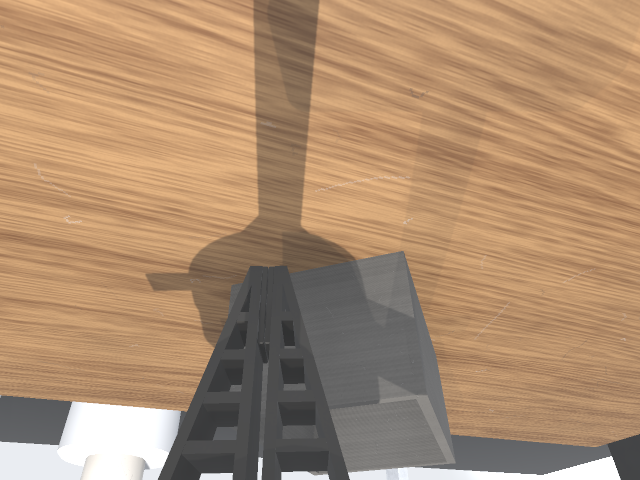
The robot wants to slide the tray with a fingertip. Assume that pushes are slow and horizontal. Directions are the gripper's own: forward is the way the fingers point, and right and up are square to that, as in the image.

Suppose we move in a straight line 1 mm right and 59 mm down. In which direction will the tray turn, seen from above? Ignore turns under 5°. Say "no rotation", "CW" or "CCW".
CCW
